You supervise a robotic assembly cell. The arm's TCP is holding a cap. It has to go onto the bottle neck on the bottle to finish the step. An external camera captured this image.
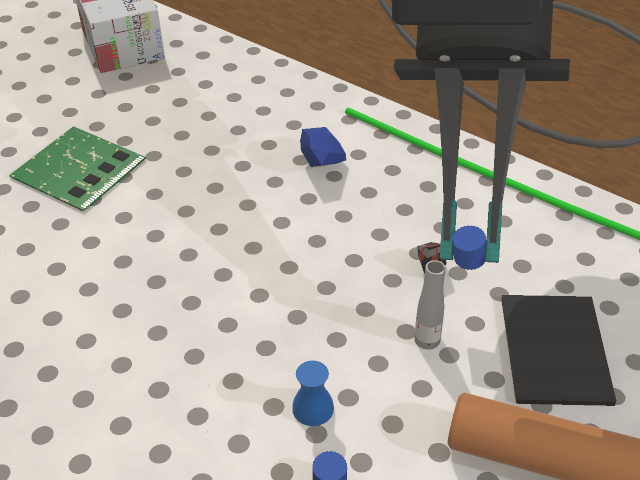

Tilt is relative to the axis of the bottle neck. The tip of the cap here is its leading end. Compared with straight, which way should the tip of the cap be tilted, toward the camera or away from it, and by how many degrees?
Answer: Toward the camera, 7°

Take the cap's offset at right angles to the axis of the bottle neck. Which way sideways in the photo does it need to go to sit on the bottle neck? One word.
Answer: left

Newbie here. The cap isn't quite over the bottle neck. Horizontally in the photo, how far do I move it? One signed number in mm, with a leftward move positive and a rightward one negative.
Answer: +16.4 mm

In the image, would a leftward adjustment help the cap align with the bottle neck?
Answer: Yes

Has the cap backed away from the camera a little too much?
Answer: Yes

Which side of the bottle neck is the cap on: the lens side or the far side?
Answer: the far side

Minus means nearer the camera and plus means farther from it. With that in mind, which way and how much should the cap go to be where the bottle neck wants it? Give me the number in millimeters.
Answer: -5.5 mm

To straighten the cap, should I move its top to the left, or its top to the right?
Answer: Top to the right

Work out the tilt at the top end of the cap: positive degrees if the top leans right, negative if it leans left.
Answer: -8°

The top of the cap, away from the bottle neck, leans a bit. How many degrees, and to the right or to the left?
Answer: 8° to the left
